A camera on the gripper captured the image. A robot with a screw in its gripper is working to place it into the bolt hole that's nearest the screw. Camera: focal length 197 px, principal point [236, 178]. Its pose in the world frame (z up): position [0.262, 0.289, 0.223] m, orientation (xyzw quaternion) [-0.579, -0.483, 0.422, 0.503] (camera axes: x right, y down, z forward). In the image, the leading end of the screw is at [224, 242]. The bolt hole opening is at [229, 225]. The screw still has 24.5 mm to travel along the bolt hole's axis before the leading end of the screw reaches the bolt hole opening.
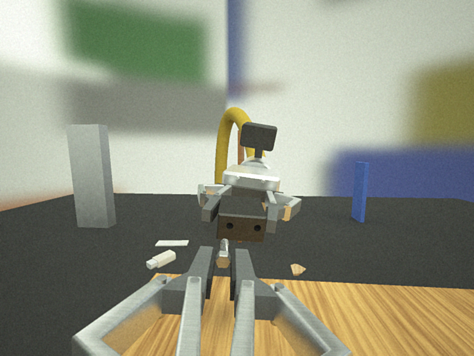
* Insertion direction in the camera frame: [-0.01, -0.25, 0.97]
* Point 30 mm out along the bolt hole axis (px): [228, 246]
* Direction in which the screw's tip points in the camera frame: [-0.01, -0.25, 0.97]
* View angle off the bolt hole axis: 28.2°
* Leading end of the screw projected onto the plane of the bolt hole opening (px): [226, 226]
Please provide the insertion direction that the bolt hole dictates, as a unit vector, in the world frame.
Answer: [-0.98, 0.16, 0.12]
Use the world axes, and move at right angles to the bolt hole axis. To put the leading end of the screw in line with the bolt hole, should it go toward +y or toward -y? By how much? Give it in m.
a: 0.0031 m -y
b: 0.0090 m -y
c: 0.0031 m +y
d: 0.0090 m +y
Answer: c
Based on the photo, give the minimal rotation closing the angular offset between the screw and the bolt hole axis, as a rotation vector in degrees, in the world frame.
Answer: [0, 0, 0]
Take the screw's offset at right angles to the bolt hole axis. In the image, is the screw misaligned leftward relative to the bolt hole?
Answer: Yes
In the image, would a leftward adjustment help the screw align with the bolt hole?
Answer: No
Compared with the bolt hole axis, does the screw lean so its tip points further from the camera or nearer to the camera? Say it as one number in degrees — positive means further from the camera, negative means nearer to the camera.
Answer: 0.0
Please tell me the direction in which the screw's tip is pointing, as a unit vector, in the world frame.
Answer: [-0.98, 0.16, 0.12]
